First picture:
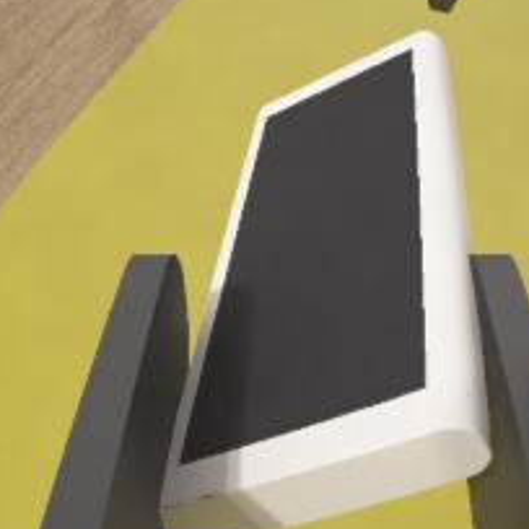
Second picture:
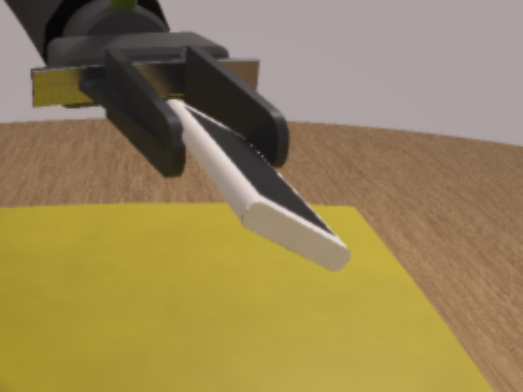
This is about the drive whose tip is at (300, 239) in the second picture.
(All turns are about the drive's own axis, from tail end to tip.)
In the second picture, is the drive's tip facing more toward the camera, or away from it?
toward
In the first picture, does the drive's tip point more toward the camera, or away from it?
away
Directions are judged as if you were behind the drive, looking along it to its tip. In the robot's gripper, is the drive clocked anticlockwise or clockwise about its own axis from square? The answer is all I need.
anticlockwise
